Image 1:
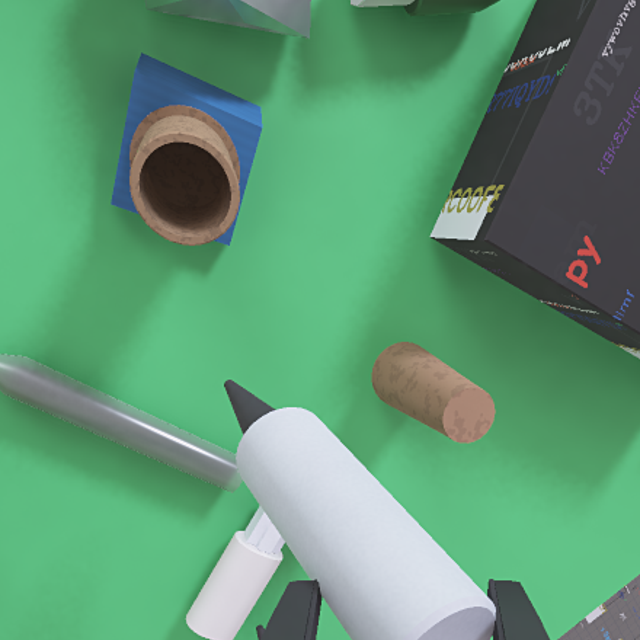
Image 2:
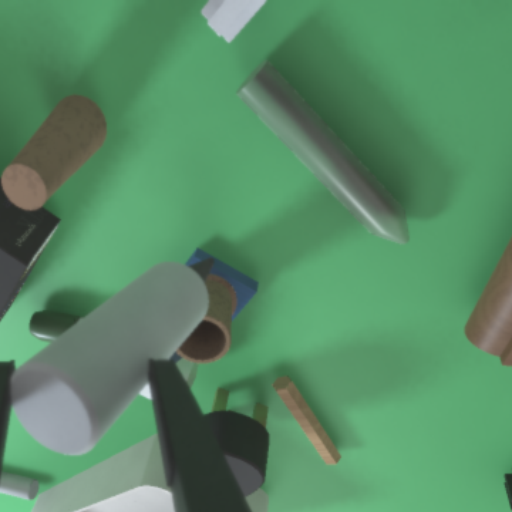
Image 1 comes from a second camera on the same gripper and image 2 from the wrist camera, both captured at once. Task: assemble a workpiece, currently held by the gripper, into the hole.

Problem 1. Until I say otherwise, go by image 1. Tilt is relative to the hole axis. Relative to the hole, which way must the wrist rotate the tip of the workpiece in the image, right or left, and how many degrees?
Right, 17 degrees

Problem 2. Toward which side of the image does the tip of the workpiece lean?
Left

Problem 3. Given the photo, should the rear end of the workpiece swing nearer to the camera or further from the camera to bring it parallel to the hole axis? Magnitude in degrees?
Nearer, 1°

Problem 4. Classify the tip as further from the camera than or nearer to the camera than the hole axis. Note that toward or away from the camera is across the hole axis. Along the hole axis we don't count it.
Further

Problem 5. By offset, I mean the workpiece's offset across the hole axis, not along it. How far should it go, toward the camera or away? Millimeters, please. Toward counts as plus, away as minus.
+38.3 mm
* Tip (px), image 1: [228, 384]
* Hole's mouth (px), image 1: [186, 191]
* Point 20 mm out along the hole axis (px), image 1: [186, 213]
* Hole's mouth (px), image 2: [200, 340]
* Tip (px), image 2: [210, 261]
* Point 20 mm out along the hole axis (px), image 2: [196, 372]
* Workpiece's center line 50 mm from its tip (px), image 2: [138, 328]
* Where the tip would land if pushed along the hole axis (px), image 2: [212, 244]
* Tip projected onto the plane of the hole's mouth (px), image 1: [225, 359]

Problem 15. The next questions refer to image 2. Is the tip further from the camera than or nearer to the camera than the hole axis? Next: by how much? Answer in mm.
Nearer, 38.7 mm

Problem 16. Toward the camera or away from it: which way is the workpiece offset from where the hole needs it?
Toward
